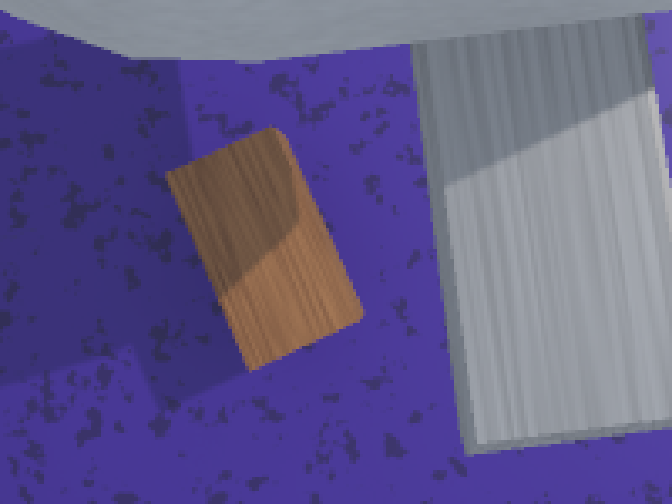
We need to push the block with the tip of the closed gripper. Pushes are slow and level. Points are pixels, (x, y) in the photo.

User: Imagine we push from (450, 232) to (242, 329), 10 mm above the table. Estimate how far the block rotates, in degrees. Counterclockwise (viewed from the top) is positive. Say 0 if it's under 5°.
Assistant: -57
